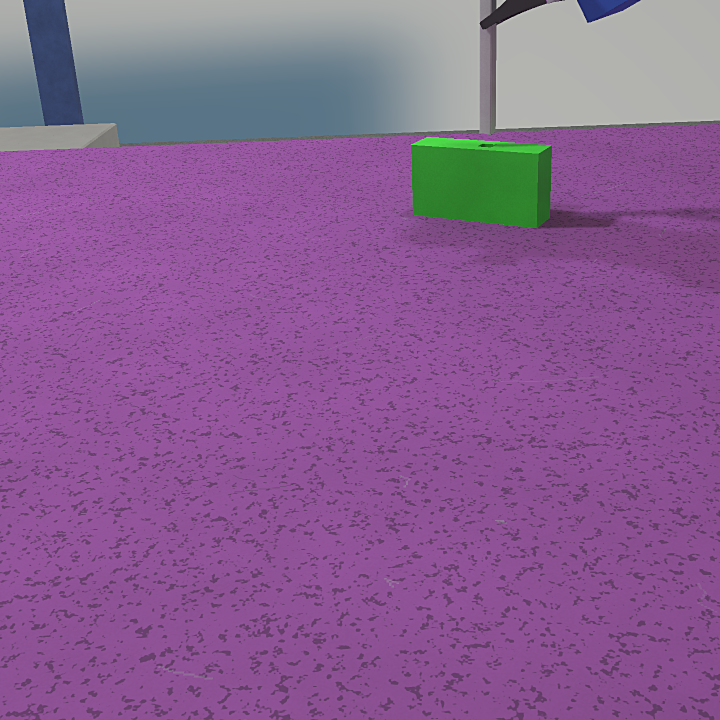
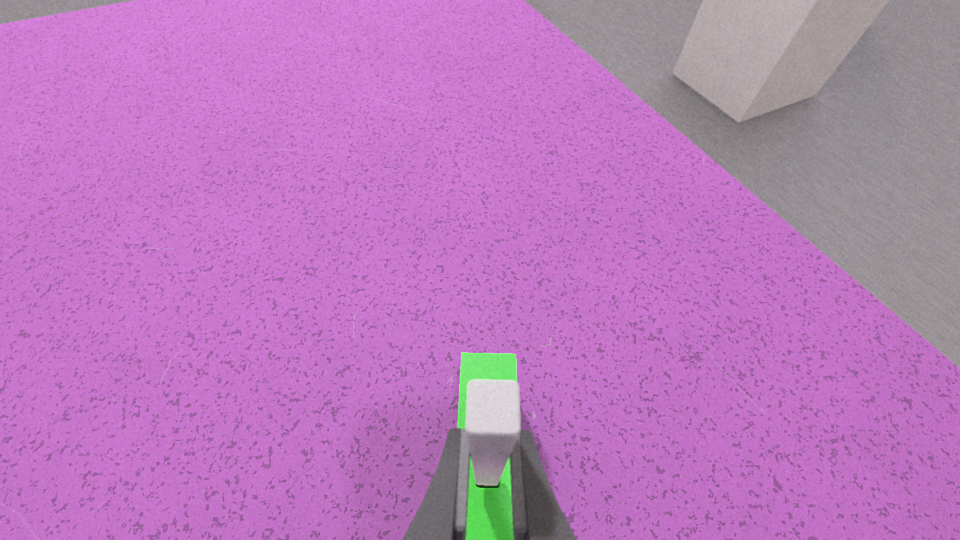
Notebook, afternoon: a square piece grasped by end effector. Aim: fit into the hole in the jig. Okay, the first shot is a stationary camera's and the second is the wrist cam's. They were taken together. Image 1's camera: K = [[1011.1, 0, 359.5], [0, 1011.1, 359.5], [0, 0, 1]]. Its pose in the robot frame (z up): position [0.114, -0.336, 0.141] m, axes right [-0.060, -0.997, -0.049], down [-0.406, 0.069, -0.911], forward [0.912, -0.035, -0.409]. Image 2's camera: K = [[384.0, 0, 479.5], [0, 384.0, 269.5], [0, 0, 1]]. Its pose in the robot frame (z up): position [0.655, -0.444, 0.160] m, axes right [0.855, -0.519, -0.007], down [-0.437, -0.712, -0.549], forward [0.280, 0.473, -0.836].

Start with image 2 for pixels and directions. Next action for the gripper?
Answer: It's lined up and straight, so slide it straight in.
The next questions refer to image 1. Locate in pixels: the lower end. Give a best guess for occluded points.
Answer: x=487, y=132
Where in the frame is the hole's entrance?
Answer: x=487, y=145
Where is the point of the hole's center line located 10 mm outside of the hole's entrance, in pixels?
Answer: x=487, y=126
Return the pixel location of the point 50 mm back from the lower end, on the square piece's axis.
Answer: x=487, y=37
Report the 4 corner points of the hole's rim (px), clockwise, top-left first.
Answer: x=477, y=146, x=483, y=143, x=497, y=144, x=491, y=147
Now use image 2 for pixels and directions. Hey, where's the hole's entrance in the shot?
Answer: x=488, y=473
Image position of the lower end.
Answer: x=487, y=472
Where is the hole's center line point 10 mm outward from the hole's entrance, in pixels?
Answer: x=488, y=470
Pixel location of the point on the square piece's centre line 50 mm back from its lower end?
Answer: x=489, y=445
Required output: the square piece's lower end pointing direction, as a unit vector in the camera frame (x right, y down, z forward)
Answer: [0.01, 0.55, 0.84]
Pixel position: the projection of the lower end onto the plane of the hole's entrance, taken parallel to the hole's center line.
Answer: x=486, y=474
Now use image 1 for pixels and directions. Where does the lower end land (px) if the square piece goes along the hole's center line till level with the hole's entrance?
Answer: x=487, y=145
